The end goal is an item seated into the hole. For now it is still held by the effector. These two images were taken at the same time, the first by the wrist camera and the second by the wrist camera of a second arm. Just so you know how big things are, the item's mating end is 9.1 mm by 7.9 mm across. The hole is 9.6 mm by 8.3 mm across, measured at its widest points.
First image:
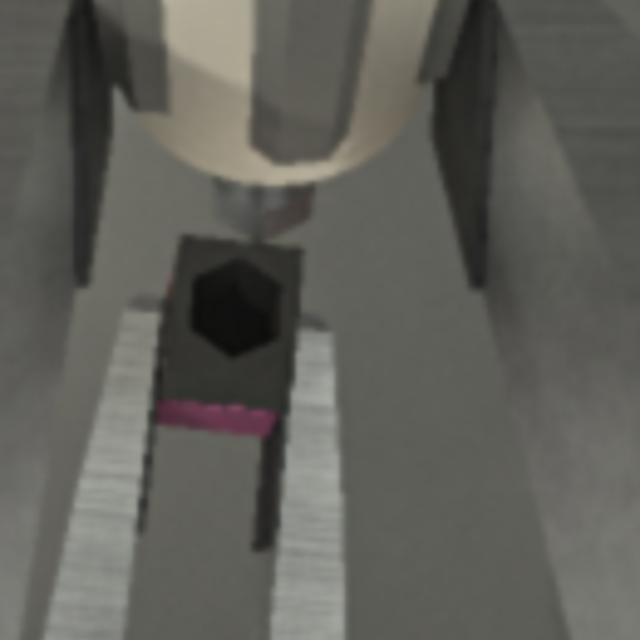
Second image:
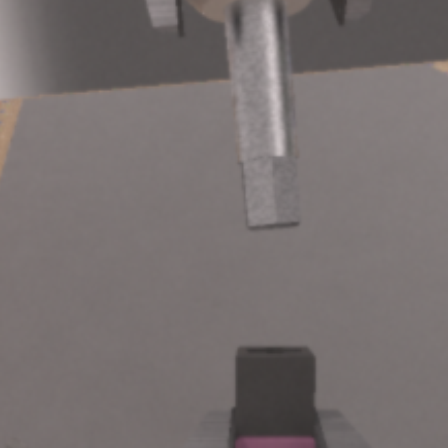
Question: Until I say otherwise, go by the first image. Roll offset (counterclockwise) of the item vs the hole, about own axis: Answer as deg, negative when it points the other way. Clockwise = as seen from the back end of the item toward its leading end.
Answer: 5
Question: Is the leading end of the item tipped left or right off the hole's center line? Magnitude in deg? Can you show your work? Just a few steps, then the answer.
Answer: Leading end at (262, 193)
30 mm back along its center line: (271, 55)
If it were straight, that would be at (310, 53)
The difference has a component of 36.2 px left
At about 14.7 px/mm, that's 36.2 / 14.7 = 2.5 mm
Its back end leans asin(2.5 / 30) = 5° that way, so its leading end points right
Final answer: right, 5°
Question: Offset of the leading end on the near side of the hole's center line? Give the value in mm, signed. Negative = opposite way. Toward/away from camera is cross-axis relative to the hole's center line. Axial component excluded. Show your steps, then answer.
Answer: The first image: leading end at (262, 193), hole at (236, 307)
The second image: leading end at (273, 228), hole at (274, 350)
Let g be the gap along the axis, d the offset away from the first image's camera, and s the offset to the right in the first image
s ≈ -1.2 mm
In the first image it looks 9.4 mm out along the axis: 0.28 g + 0.96 d + 0.01 s = 9.4
In the second image it looks 18.6 mm out along the axis: 1.0 g + 0.09 d - 0.02 s = 18.6
Solving: g = 18.2 mm, d = 4.5 mm
Final answer: -4.5
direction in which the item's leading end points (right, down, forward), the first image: [-0.01, 0.44, 0.90]
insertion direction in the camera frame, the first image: [-0.10, 0.44, 0.89]
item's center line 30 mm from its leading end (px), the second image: (256, 18)
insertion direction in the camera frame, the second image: [0.00, 0.98, 0.18]
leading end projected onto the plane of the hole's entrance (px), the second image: (273, 347)
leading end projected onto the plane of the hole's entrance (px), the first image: (240, 257)
